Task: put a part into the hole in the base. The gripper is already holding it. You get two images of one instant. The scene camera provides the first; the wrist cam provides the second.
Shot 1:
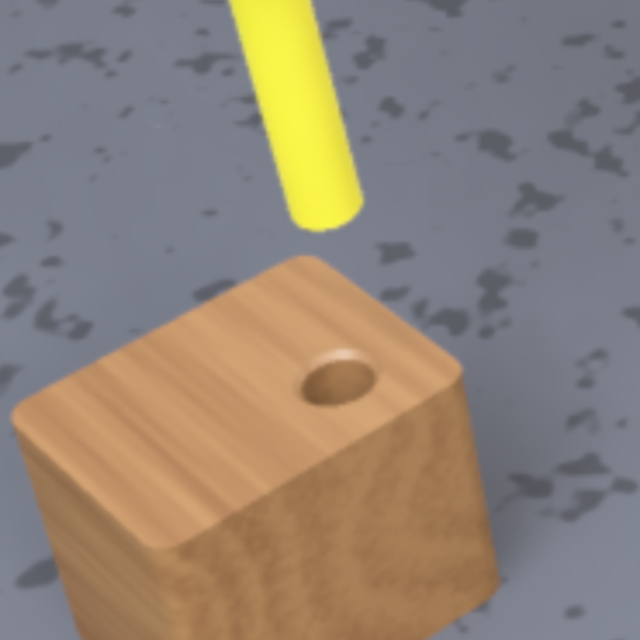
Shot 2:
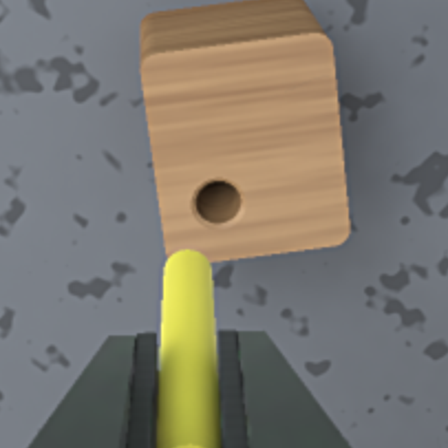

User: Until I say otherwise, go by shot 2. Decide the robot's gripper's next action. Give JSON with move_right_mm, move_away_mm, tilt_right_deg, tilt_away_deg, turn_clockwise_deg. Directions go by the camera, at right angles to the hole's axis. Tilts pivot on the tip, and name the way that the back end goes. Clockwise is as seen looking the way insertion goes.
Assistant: {"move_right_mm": 6.2, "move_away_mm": 0.3, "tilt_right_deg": 2, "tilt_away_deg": 4, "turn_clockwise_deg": 0}
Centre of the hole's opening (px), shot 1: (337, 377)
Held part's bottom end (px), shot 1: (326, 206)
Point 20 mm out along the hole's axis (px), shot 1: (304, 226)
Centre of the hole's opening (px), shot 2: (218, 204)
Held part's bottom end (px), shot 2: (188, 272)
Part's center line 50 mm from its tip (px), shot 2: (189, 441)
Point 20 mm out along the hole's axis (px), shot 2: (227, 252)
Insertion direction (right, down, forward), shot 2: [-0.04, -0.27, 0.96]
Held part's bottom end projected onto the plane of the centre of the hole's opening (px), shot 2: (181, 207)
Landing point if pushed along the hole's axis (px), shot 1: (368, 405)
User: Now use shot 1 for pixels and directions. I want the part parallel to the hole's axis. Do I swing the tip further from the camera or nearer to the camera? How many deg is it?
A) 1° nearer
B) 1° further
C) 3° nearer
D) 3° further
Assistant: C
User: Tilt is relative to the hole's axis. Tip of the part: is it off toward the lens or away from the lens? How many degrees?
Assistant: Away from the lens, 3°
